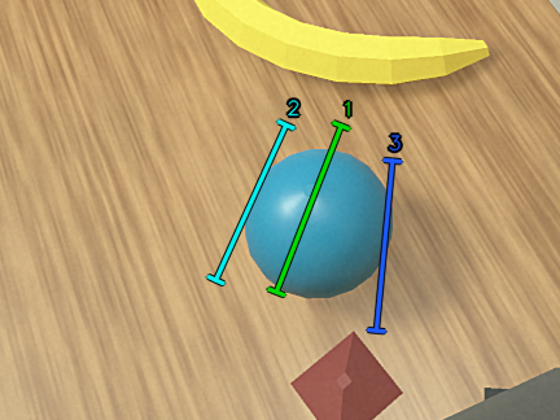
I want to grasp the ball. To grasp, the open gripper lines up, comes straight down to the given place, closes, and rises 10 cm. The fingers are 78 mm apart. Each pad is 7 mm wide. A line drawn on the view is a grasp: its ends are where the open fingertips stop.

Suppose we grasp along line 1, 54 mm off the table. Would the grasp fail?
Yes.
